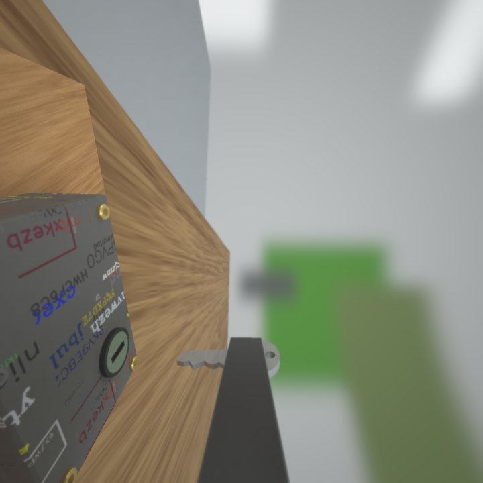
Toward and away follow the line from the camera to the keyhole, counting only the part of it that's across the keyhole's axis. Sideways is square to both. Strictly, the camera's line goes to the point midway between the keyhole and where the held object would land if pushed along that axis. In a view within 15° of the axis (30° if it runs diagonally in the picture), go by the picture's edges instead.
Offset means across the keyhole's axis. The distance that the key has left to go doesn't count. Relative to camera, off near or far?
Far
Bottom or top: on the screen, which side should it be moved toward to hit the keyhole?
top
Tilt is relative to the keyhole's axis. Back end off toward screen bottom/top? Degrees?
Toward screen top, 2°
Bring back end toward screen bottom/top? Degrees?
Toward screen bottom, 2°
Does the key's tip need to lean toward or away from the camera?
It needs to lean toward the camera.
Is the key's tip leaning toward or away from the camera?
It's leaning away from the camera.
